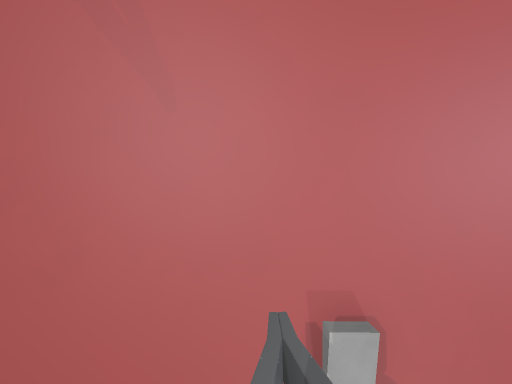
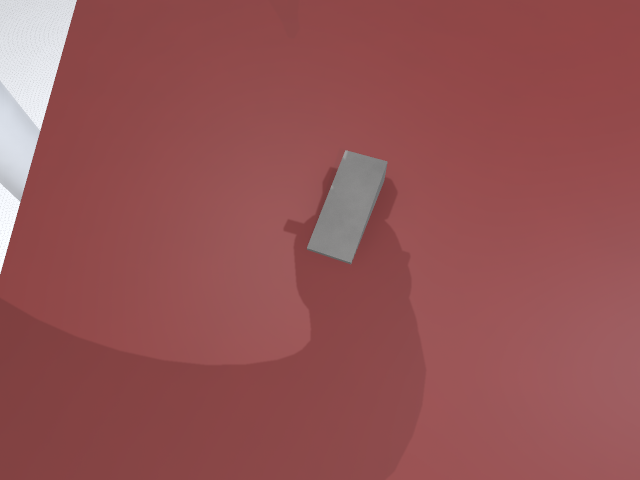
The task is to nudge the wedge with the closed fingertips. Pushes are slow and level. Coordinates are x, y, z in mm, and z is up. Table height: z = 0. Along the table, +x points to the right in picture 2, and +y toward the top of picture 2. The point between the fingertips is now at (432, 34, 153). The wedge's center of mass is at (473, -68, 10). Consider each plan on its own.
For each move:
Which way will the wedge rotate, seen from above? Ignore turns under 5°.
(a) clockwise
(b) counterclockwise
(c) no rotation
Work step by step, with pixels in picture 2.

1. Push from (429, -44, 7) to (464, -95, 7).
Center of mass: (352, 196)
Path: (308, 179) to (345, 220)
Looking along the push, its line passes 22 mm right of the center of mass.
Pushing on the right turns it counterclockwise.
Answer: b

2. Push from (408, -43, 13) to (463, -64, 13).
Center of mass: (352, 196)
Path: (286, 174) to (342, 191)
The line of the push goes through the center of mass.
That leaves almost no lever to turn it.
Answer: c
